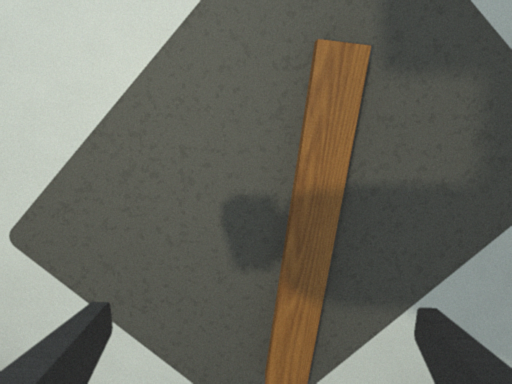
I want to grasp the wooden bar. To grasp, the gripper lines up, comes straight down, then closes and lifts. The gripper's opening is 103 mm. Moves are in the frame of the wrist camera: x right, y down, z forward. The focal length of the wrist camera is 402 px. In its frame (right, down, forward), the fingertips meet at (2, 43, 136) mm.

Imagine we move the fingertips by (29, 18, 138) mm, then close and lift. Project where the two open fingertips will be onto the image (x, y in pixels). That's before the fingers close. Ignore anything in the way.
(226, 280) and (377, 282)

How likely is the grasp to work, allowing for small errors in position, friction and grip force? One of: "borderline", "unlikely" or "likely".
likely

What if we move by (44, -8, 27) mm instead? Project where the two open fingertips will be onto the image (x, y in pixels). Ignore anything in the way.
(242, 275) and (497, 279)

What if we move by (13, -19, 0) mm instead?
(148, 260) and (453, 264)
